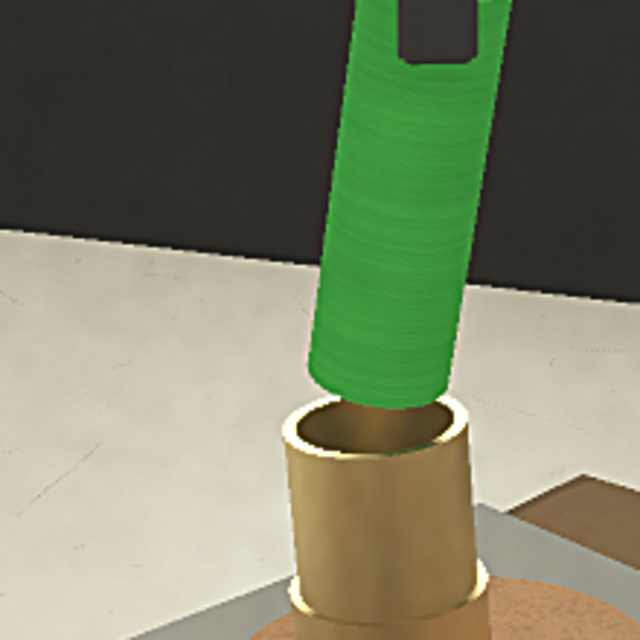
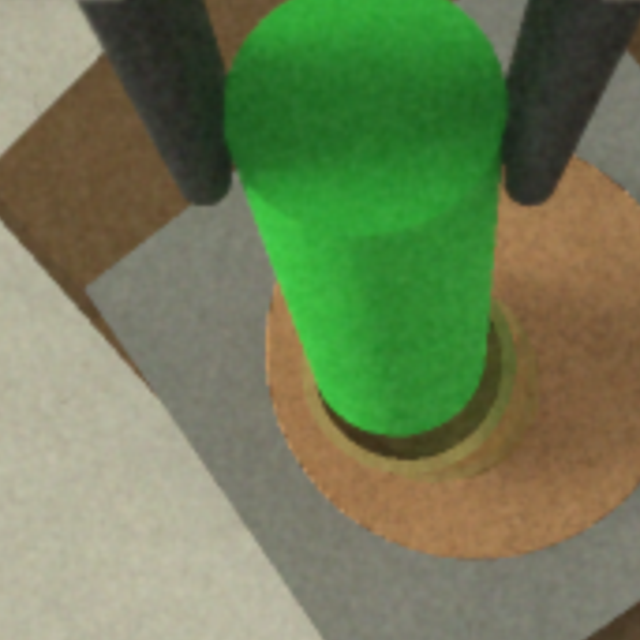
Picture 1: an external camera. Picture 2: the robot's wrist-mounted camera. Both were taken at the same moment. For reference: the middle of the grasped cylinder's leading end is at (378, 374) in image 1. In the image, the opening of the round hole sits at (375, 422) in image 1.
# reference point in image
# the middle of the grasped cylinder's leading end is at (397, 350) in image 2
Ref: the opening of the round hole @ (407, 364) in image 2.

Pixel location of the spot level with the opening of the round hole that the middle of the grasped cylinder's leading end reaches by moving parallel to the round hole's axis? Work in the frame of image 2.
(407, 356)
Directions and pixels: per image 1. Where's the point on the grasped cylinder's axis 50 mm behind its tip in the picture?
(409, 165)
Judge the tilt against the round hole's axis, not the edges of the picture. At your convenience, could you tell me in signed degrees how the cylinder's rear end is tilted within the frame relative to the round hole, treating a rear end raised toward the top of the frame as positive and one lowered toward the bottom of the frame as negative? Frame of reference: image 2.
+11.8°
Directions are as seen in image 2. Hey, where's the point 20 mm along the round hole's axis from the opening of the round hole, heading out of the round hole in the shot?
(389, 355)
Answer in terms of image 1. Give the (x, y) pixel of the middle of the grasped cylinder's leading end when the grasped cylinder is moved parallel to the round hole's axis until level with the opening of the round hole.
(382, 422)
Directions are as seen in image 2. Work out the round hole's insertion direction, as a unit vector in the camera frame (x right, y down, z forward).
[0.18, 0.07, 0.98]
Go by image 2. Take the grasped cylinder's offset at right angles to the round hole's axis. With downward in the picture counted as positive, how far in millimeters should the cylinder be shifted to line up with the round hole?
+1.6 mm
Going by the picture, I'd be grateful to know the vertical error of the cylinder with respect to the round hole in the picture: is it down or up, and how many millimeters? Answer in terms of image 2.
Up, 1.6 mm
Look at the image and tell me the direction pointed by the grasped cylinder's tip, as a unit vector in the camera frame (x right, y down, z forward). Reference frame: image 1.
[-0.14, 0.87, 0.48]
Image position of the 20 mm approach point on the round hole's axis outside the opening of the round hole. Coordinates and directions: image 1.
(367, 337)
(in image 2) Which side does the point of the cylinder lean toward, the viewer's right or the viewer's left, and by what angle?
The viewer's left, 6.5°
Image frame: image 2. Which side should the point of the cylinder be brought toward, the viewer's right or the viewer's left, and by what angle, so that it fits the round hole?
The viewer's right, 6.5°
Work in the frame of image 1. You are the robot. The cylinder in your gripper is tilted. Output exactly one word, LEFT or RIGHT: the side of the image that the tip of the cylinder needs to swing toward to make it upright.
RIGHT
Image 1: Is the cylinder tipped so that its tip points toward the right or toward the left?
Its tip points toward the left.
